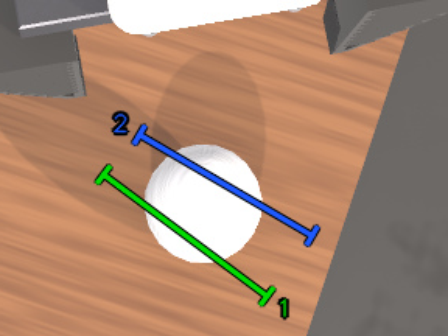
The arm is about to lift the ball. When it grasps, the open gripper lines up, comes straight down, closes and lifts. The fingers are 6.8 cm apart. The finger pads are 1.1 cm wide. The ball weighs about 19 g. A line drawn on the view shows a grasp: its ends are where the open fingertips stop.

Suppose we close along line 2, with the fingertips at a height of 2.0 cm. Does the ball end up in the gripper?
Yes.
